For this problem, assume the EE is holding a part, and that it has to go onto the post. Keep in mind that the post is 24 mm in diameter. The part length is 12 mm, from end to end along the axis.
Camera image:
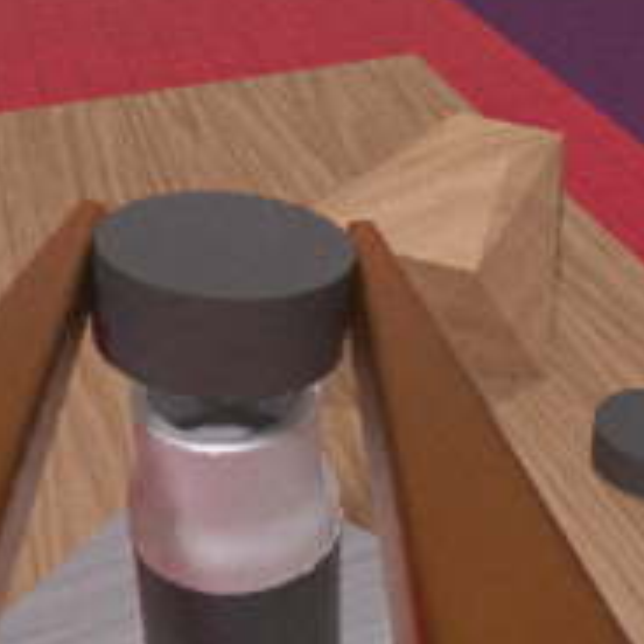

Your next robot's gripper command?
Swing the part's tail end 7.1 degrees left and 6.0 degrees toward the camera, pivoting on its lower end. Shift the part 4.8 mm away from the camera. Then push it straight on.
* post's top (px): (225, 385)
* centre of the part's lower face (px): (218, 335)
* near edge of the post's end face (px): (229, 446)
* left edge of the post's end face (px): (133, 392)
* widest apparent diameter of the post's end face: 184 px
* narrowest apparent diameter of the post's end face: 112 px
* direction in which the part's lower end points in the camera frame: [-0.07, 0.92, 0.38]
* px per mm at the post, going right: 8.0
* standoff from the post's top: 10.9 mm
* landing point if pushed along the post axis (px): (223, 410)
